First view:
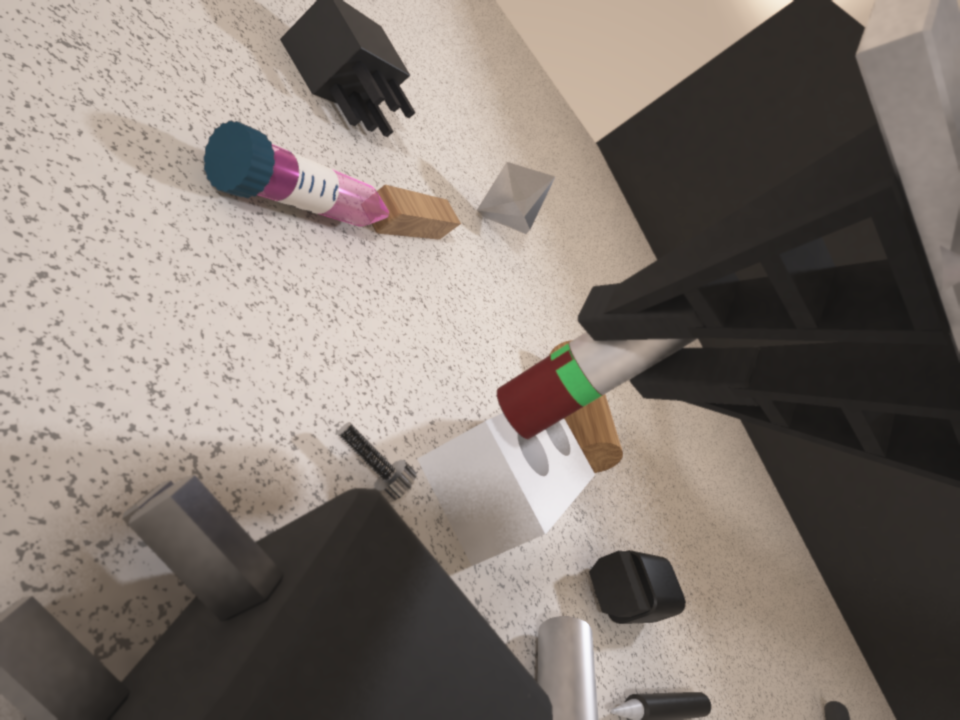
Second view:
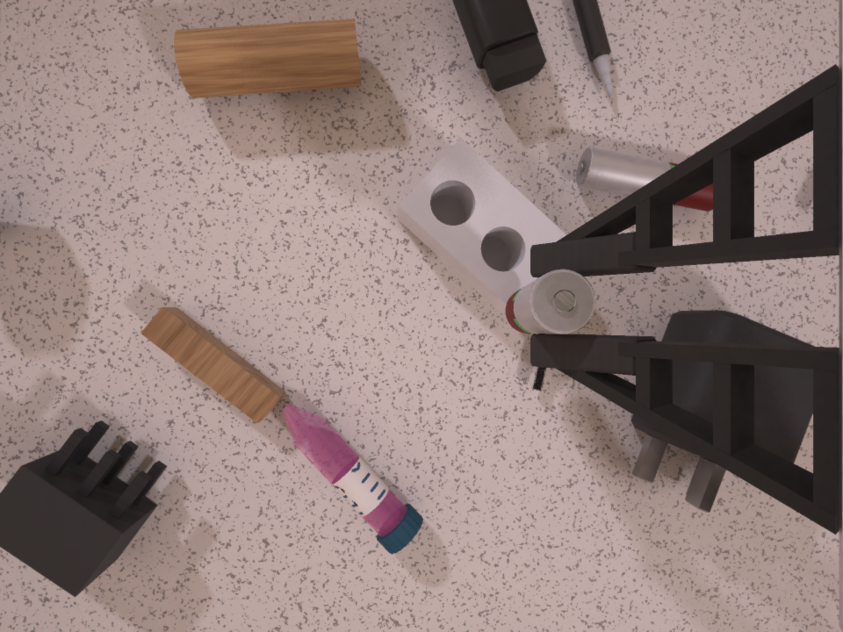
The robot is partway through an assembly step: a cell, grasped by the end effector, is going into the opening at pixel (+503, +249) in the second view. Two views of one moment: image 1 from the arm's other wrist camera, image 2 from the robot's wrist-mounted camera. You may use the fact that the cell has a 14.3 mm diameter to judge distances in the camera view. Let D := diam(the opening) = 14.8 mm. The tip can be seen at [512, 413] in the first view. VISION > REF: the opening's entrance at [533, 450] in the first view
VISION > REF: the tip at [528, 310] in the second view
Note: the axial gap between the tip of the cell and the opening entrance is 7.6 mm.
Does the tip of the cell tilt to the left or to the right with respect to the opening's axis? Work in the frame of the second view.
Right
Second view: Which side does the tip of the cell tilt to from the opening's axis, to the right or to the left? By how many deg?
Right, 7°
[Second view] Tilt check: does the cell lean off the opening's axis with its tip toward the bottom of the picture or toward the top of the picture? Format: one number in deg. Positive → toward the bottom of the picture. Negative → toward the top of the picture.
+2
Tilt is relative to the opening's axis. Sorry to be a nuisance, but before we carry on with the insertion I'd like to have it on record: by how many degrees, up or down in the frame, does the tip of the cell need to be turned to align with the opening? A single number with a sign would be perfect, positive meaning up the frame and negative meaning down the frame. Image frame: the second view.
+2°
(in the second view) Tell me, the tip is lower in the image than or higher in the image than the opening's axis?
Lower
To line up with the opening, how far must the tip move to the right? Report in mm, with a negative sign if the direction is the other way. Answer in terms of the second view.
-6.2
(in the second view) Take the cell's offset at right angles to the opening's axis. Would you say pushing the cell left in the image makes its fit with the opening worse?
No
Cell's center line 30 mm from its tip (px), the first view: [621, 346]
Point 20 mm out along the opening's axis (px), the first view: [597, 418]
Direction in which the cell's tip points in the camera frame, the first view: [-0.80, 0.53, 0.28]
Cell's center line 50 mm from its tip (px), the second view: [563, 301]
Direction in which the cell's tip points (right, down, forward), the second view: [0.05, 0.03, 1.00]
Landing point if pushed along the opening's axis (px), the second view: [521, 311]
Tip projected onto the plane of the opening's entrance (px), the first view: [487, 427]
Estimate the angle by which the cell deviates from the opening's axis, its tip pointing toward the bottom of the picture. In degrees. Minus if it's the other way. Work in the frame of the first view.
+3
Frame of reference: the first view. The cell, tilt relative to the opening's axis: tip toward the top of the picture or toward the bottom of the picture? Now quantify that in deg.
Down, 3°
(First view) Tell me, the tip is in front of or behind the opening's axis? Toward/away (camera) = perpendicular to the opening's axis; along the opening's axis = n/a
In front
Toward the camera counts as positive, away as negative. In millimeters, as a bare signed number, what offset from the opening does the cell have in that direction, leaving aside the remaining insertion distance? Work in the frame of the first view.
18.5
